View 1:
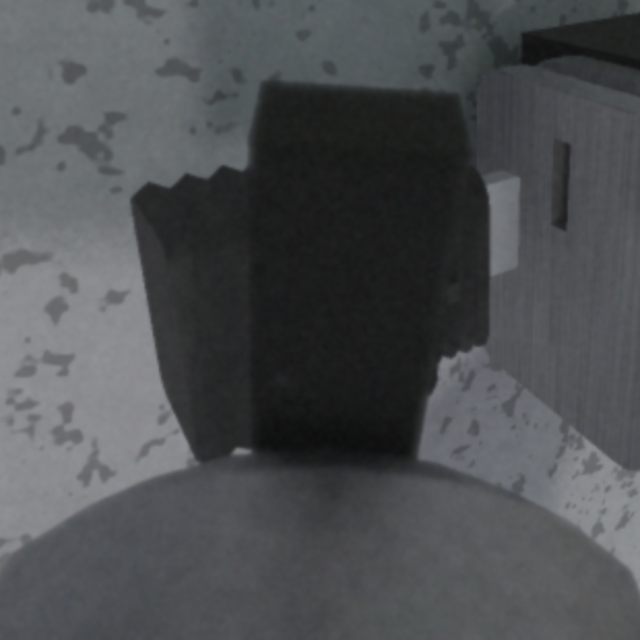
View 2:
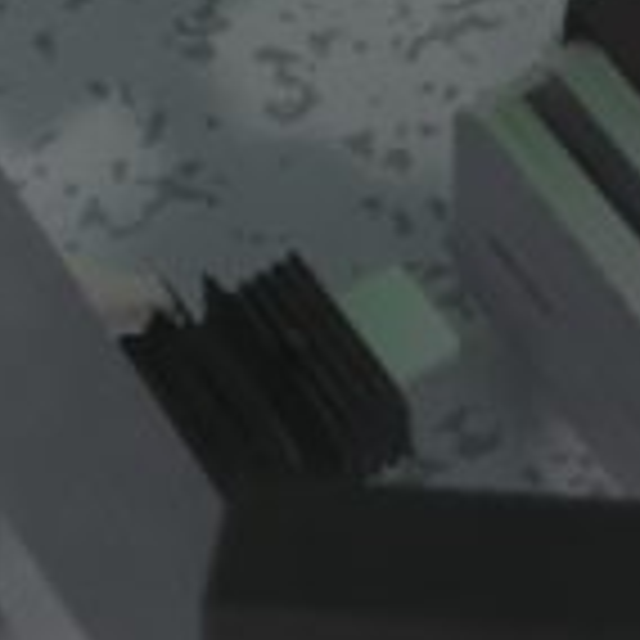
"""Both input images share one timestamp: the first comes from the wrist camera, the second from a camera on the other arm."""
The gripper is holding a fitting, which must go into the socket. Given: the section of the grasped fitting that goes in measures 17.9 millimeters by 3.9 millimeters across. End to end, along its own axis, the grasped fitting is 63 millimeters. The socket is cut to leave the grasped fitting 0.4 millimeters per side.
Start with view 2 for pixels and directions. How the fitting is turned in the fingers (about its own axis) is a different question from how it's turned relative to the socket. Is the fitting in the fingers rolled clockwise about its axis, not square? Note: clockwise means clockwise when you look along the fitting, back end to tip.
No
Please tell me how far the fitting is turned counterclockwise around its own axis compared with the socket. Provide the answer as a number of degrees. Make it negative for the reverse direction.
0
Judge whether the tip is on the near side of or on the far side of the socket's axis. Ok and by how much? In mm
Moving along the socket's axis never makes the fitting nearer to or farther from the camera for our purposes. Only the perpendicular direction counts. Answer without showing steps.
Near side, 6.0 mm
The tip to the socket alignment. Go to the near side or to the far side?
Far side
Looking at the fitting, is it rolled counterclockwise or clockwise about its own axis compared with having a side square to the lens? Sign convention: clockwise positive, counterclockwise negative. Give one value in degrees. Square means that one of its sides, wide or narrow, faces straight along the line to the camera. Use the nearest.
-25
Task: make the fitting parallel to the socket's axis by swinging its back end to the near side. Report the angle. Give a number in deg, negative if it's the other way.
0
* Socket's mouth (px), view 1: (560, 185)
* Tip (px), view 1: (512, 218)
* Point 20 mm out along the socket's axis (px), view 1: (478, 209)
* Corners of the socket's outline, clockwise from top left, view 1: (554, 137), (570, 144), (566, 232), (550, 224)
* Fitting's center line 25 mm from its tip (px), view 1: (393, 255)
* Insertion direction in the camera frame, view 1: [0.87, -0.20, 0.44]
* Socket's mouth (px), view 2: (518, 274)
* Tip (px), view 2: (430, 308)
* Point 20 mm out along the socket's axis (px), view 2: (417, 337)
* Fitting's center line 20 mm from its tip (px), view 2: (324, 374)
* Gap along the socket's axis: 17.4 mm
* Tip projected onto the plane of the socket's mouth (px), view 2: (520, 252)
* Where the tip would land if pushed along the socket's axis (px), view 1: (584, 196)
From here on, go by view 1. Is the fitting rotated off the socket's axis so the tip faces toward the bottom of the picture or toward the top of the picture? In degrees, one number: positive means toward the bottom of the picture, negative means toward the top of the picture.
0
